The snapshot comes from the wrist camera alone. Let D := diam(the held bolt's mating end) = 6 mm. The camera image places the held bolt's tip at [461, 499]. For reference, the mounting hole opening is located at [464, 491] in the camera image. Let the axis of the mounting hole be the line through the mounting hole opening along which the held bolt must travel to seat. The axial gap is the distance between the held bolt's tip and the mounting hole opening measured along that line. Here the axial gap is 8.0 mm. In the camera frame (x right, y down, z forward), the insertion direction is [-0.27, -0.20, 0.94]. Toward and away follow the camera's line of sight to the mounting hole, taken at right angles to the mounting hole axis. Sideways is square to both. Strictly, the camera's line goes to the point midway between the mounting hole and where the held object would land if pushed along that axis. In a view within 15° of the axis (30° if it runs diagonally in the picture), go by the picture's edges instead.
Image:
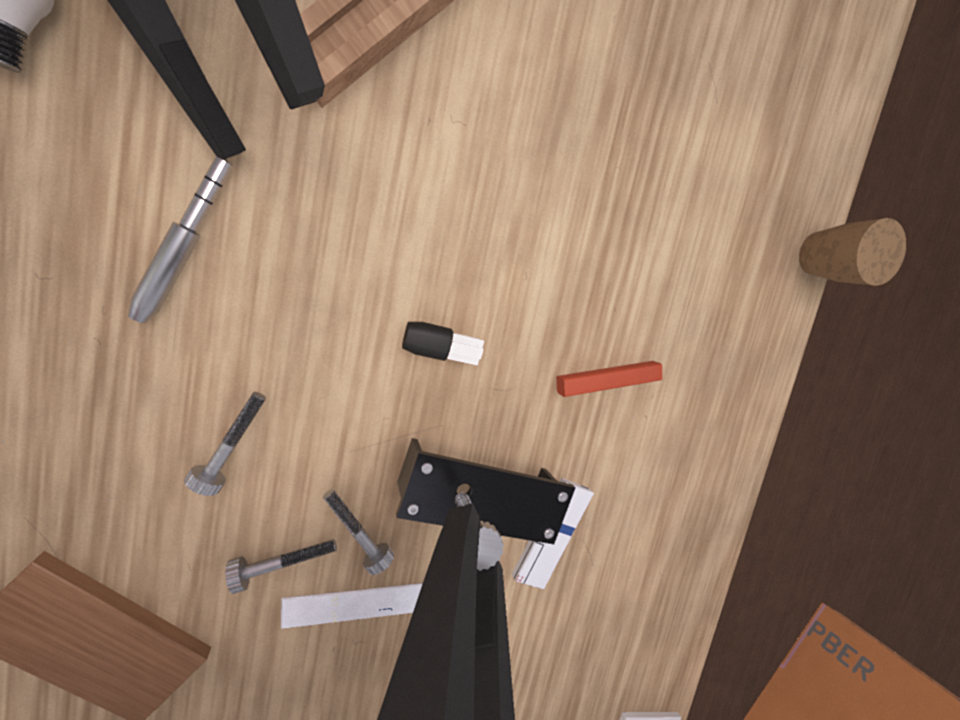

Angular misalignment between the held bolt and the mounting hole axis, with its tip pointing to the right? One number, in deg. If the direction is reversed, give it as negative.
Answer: 1
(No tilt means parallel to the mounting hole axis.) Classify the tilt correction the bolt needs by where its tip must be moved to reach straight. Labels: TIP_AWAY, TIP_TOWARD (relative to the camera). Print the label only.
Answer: TIP_TOWARD
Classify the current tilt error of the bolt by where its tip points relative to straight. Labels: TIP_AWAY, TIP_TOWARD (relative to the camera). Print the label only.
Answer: TIP_AWAY
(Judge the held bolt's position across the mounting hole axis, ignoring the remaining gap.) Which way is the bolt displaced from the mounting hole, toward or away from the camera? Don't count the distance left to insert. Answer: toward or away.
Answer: toward
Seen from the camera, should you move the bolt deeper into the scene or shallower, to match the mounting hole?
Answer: Deeper
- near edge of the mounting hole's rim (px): [461, 485]
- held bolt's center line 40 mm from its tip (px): [479, 542]
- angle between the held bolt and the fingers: 23°
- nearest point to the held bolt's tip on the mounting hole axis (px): [468, 500]
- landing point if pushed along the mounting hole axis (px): [457, 490]
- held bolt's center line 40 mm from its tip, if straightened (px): [489, 556]
